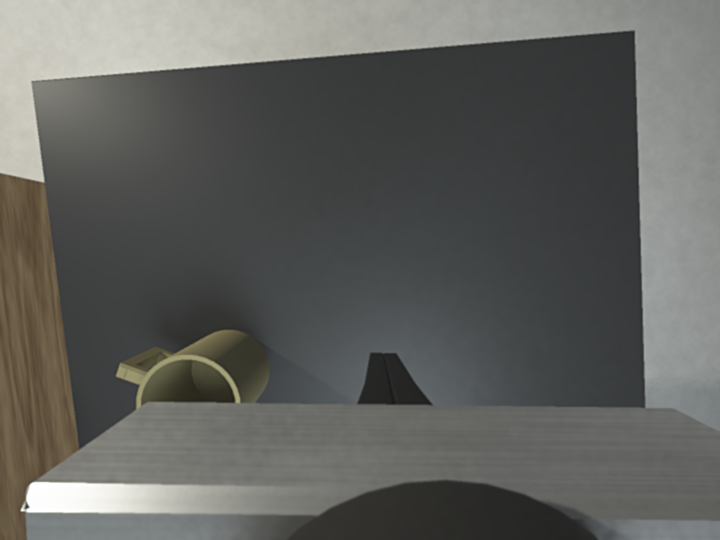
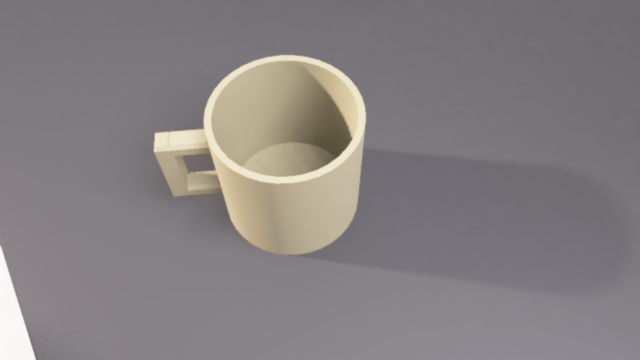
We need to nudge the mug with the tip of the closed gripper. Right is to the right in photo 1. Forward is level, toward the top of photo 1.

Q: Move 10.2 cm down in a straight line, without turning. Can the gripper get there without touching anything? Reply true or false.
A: true
